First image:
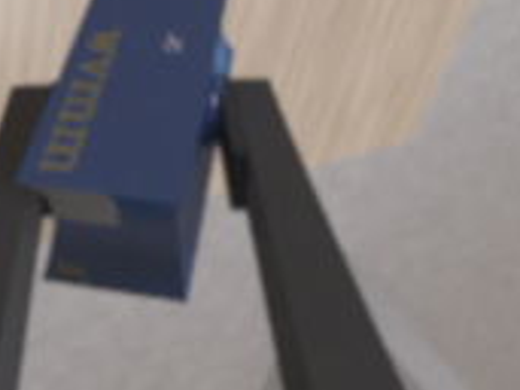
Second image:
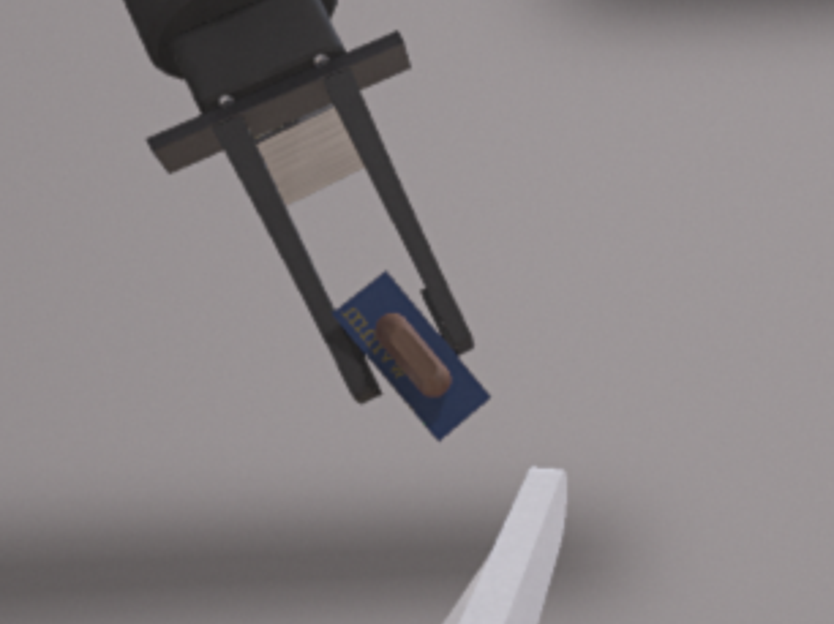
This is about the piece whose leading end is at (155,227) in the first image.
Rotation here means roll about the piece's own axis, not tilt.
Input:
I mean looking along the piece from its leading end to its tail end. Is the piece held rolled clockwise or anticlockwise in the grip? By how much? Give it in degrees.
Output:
Anticlockwise, 13 degrees
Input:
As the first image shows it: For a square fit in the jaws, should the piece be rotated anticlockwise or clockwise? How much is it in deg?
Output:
Anticlockwise, 13 degrees
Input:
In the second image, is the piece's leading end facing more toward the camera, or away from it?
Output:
Toward
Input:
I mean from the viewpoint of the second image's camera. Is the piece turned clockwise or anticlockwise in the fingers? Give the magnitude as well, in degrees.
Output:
Anticlockwise, 13 degrees
